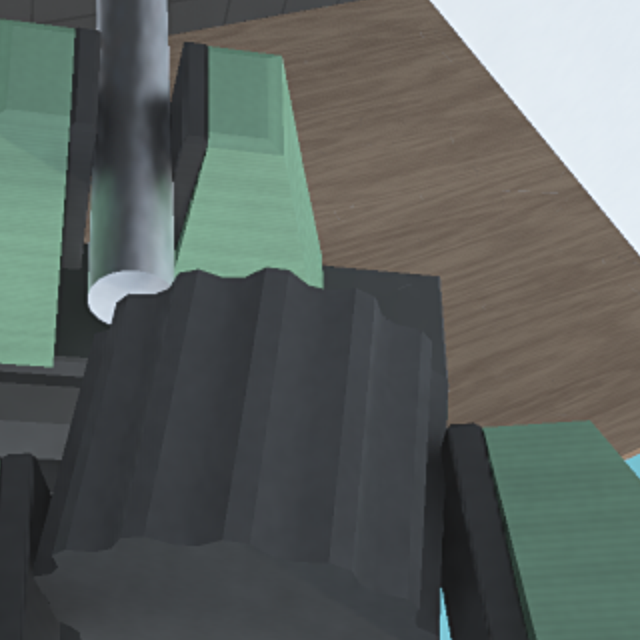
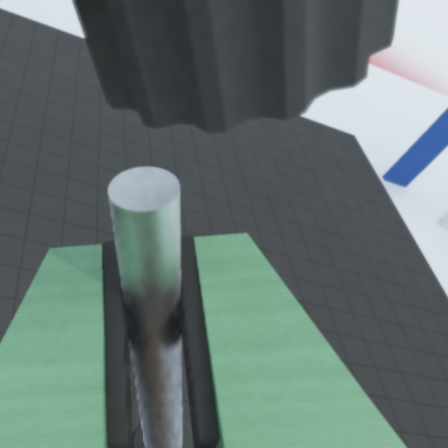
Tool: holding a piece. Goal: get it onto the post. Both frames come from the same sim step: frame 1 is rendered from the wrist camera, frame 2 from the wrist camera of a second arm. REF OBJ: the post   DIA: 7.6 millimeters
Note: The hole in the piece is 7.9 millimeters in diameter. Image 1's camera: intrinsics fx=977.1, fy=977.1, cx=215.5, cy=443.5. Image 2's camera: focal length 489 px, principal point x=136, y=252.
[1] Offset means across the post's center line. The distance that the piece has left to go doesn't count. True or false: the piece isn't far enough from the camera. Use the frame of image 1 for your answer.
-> True
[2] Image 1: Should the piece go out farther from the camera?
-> Yes
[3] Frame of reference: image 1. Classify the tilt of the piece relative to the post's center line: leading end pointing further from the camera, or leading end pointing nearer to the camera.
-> Nearer
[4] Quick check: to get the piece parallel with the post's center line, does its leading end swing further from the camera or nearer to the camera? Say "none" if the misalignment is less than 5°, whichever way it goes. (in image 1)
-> none
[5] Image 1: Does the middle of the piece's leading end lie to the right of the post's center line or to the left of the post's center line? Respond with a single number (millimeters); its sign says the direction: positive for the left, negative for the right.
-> -10.6
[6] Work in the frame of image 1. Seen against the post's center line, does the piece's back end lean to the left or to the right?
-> Left
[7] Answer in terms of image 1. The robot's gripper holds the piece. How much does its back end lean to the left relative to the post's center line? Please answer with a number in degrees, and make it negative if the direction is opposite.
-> 11.1
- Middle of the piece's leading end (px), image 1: x=266, y=384
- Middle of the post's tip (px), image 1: x=131, y=300
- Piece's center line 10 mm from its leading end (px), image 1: x=249, y=499
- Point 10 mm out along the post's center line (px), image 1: x=131, y=395
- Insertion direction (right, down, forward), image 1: [-0.04, -0.85, 0.53]
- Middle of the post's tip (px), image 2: x=143, y=188
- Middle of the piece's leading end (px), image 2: x=234, y=42
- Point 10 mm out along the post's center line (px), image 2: x=137, y=100
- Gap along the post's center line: 12.1 mm
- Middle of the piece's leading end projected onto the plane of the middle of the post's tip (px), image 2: x=227, y=150
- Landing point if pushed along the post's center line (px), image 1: x=256, y=266
